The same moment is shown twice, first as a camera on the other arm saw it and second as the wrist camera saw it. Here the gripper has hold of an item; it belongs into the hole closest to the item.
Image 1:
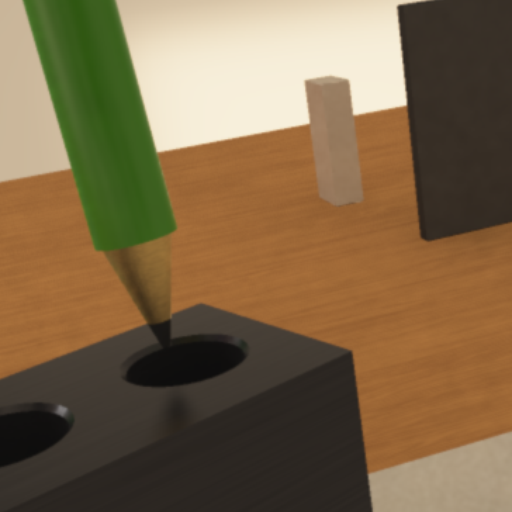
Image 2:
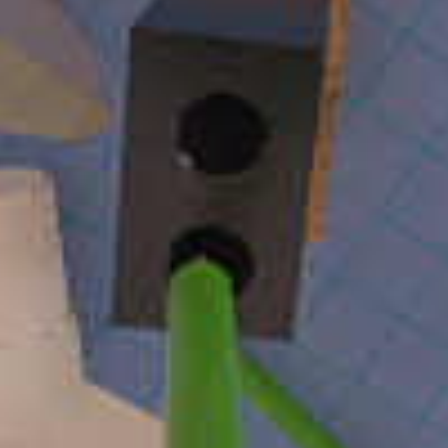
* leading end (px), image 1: (166, 346)
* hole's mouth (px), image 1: (184, 359)
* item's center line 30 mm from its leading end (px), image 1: (99, 107)
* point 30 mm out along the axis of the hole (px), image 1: (142, 126)
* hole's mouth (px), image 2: (209, 266)
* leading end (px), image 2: (199, 257)
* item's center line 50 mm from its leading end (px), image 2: (202, 397)
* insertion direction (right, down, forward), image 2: [-0.11, -0.30, 0.95]
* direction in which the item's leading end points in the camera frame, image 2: [-0.24, -0.29, 0.93]
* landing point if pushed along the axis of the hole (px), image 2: (201, 250)
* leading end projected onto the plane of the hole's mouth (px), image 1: (171, 370)

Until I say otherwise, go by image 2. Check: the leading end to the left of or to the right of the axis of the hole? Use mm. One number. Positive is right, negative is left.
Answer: -2.2

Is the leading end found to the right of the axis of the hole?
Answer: no

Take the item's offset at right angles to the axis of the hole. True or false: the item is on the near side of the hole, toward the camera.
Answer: True

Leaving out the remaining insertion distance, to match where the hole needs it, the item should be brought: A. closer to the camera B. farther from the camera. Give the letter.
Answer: B

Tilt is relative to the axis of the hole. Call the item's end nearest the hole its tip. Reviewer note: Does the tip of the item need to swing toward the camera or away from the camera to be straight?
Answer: The tip needs to swing 2.8° toward the camera.

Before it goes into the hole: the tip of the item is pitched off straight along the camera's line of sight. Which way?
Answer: Away from the lens

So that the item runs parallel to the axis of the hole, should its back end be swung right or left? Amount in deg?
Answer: left, 6.9°

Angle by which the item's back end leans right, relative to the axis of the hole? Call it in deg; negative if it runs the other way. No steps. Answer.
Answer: 6.9
